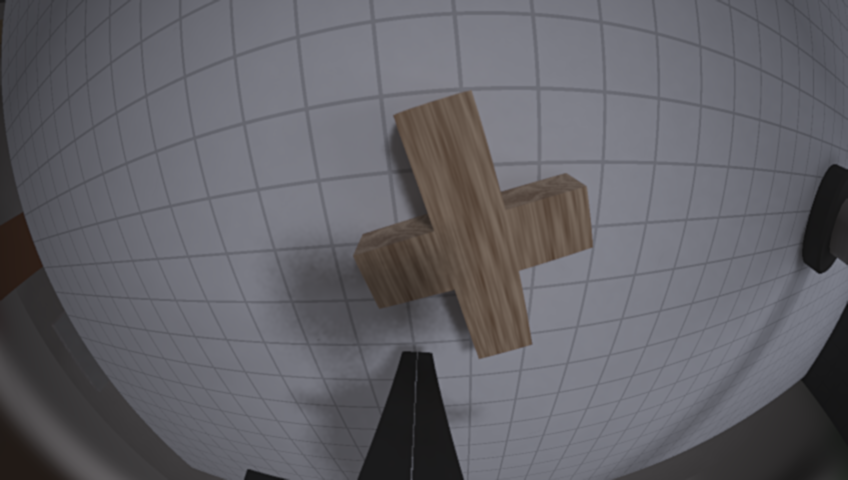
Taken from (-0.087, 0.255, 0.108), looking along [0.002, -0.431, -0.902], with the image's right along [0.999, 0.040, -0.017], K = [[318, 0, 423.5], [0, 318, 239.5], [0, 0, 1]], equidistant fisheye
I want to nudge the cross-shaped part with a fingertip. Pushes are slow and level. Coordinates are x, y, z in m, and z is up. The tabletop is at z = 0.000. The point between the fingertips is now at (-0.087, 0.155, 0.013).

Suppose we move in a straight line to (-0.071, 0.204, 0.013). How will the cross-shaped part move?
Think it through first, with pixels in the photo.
The push goes from (417, 354) to (467, 257).
In the photo, it goes mostly up.
The center of mass is at (475, 240). Projected to the push's height, it's at (477, 245).
The push's line passes through the center of mass.
Pushing up, through the center of mass, slides it with almost no turn.
Answer: It slides along with almost no turn.
